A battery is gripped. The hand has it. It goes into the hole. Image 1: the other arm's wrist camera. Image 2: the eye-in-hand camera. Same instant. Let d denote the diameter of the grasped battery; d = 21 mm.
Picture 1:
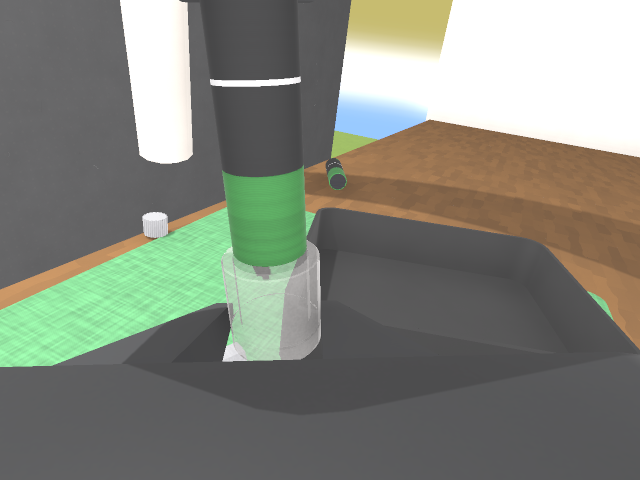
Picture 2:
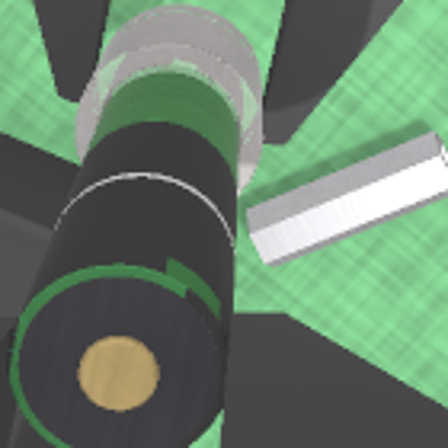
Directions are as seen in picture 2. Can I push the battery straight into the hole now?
Yes. It's lined up and straight, so slide it straight in.
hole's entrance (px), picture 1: (270, 254)
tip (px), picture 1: (270, 249)
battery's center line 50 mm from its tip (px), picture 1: (254, 56)
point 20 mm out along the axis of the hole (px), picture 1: (265, 188)
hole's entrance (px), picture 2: (168, 136)
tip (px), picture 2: (168, 139)
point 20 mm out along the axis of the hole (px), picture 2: (159, 181)
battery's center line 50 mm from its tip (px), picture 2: (138, 280)
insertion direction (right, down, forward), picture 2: [0.00, -0.27, 0.96]
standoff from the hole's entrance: 1.8 mm
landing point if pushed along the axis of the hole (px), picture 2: (168, 136)
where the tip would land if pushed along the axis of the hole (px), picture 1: (270, 254)
